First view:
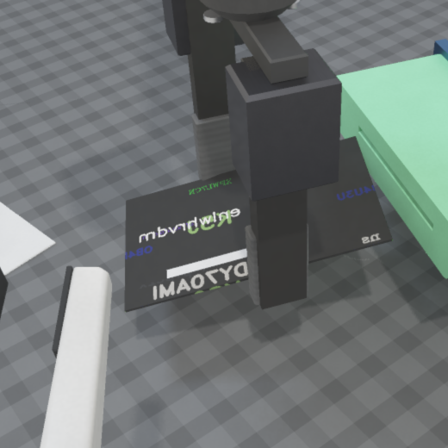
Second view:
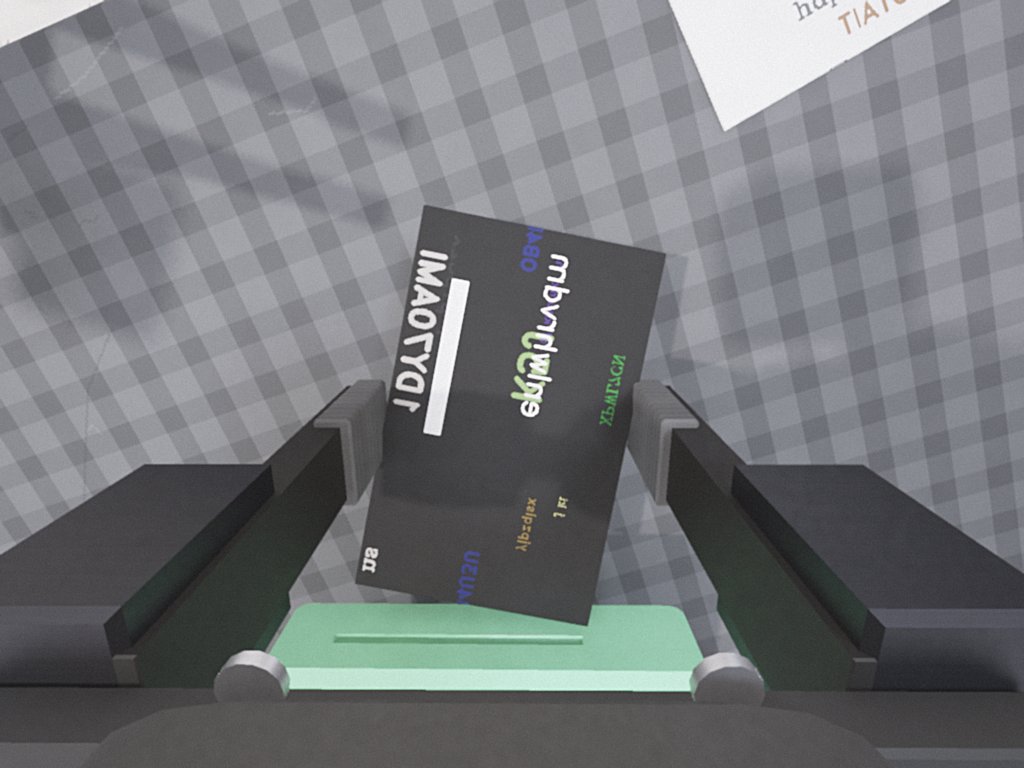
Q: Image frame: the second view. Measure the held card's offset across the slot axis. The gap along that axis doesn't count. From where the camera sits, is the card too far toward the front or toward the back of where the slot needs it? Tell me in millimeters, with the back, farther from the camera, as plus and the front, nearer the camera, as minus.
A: +4.3 mm
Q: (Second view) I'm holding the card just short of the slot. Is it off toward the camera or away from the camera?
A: It's off away from the camera.
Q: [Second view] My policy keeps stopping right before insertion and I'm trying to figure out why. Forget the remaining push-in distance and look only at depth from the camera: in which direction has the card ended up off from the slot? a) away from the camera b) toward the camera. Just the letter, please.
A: a
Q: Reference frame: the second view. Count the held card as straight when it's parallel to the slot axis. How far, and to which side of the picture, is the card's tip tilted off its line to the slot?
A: 12° to the left
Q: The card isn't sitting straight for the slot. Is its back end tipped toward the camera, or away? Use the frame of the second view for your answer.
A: Away
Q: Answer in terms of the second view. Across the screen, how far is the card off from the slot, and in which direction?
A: 3.3 mm to the right
